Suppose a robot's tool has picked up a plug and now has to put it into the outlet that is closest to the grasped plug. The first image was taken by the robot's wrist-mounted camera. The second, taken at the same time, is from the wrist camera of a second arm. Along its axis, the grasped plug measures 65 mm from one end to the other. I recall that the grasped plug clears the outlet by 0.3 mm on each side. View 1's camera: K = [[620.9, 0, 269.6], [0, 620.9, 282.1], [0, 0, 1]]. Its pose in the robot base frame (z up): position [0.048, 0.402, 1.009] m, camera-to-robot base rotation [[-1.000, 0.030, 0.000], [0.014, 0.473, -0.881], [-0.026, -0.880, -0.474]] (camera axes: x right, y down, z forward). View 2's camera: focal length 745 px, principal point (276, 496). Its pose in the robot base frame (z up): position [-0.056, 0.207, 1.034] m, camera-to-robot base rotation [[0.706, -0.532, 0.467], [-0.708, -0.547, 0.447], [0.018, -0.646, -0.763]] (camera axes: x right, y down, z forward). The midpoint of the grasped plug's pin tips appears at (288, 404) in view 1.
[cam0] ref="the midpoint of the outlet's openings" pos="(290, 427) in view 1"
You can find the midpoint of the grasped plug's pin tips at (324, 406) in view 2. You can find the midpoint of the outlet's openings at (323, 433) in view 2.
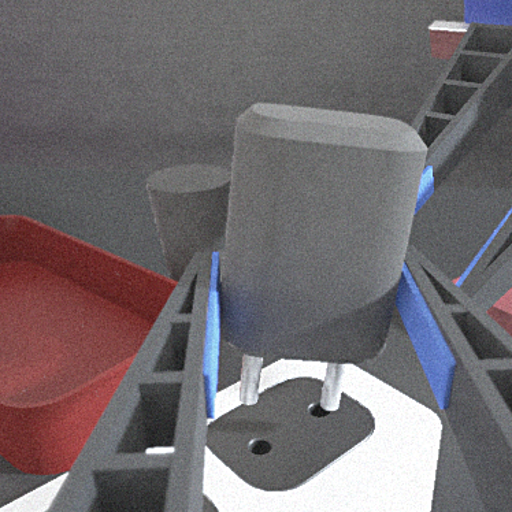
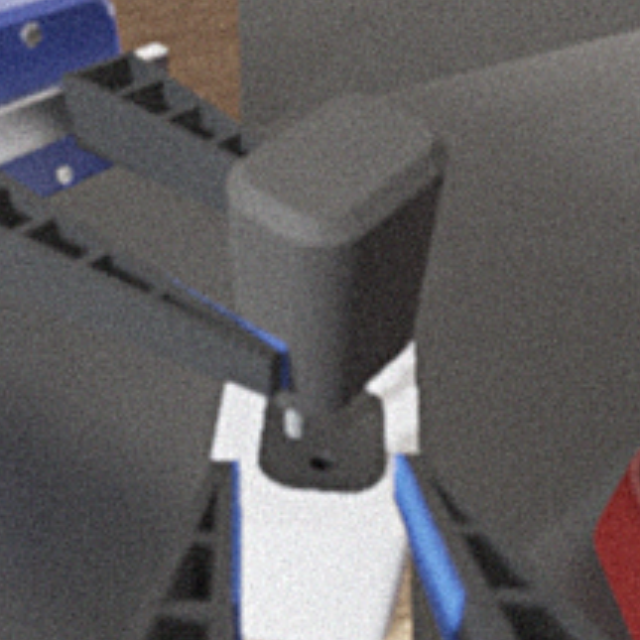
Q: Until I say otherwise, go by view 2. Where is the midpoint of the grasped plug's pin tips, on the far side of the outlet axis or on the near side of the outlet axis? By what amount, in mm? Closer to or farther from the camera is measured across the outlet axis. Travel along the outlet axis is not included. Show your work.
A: View 2: tip at (324, 406), outlet at (323, 433)
View 1: tip at (288, 404), outlet at (290, 427)
Let g be the gap along the axis, d the offset away from view 2's camera, and s the offset to the right in view 2
s ≈ -0.4 mm
In view 2 it looks 6.1 mm out along the axis: 0.71 g + 0.7 d = 6.1
In view 1 it looks 5.2 mm out along the axis: 0.75 g - 0.43 d + 0.5 s = 5.2
Solving: g = 7.7 mm, d = 0.9 mm
=> 0.9 mm to the far side

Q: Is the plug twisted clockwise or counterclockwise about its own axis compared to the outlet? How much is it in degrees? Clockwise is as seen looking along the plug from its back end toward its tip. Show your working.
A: Across its tip, its midline runs from (317, 401) to (330, 411)
Matched to the outlet, that would run from (315, 406) to (333, 407)
So it's rolled about 38° clockwise
=> 38° clockwise

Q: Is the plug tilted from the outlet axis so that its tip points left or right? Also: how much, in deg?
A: 1° right

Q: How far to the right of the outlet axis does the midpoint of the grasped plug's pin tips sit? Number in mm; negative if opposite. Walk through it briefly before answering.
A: Tip at (324, 406), outlet at (323, 433)
Gap along the axis ≈ 7.7 mm
Pushed straight in, it lands at (322, 430)
Its miss has a component of 1.7 px left
Scale that way ≈ 4.17 px/mm
Offset = 1.7 / 4.17 = 0.4 mm
=> -0.4

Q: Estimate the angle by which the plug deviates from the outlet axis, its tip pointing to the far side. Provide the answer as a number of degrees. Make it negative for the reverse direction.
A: 10

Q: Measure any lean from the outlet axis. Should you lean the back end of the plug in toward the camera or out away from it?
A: away
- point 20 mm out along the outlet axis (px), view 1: (289, 358)
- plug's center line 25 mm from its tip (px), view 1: (303, 307)
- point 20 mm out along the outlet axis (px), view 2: (329, 368)
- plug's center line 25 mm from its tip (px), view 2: (328, 331)
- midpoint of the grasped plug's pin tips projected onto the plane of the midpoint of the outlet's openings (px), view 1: (289, 429)
